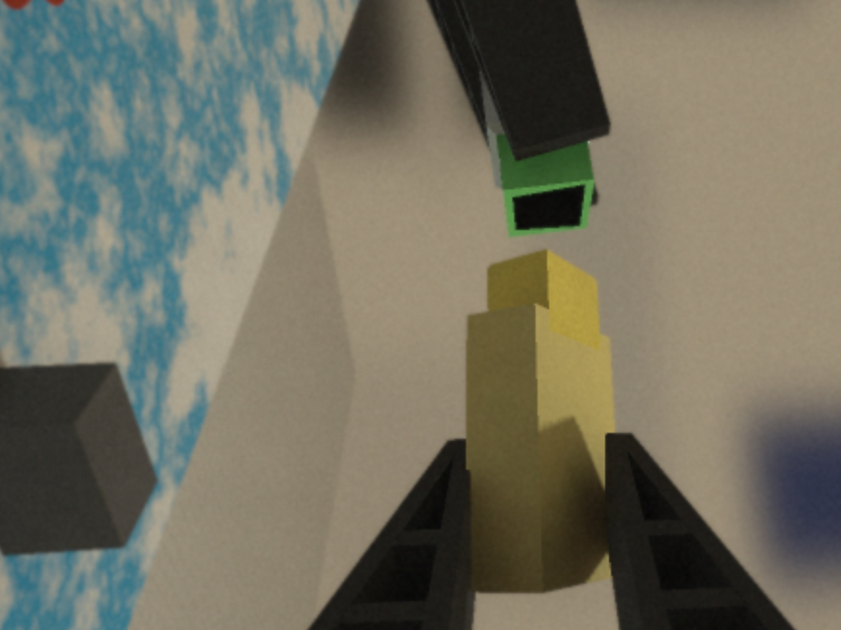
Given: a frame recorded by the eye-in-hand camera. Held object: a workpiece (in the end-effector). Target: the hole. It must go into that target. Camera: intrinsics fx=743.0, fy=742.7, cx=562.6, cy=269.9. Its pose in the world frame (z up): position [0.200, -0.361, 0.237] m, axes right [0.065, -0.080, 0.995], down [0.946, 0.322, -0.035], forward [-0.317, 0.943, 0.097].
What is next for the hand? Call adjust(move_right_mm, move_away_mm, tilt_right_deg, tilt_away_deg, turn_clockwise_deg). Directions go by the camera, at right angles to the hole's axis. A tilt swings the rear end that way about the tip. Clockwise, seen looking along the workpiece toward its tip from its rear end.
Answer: adjust(2.6, 12.2, 6, 0, 28)
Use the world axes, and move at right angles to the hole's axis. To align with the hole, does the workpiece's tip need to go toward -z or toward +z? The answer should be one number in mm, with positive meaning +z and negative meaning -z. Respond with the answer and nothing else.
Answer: 3.9
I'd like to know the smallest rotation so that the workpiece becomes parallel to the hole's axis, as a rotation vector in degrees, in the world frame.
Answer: [0, -6, 0]
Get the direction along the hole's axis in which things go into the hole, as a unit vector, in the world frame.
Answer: [-1.00, 0.00, -0.07]
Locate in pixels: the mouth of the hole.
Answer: (548, 210)
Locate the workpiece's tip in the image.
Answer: (541, 270)
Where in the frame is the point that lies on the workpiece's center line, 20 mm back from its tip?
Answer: (545, 394)
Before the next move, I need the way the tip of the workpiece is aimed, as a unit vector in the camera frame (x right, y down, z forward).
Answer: [-0.04, -0.95, 0.31]
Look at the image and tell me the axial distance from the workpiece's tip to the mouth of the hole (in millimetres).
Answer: 15.2
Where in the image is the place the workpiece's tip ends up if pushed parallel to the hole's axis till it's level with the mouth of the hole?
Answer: (529, 184)
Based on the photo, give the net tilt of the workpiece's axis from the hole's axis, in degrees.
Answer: 6
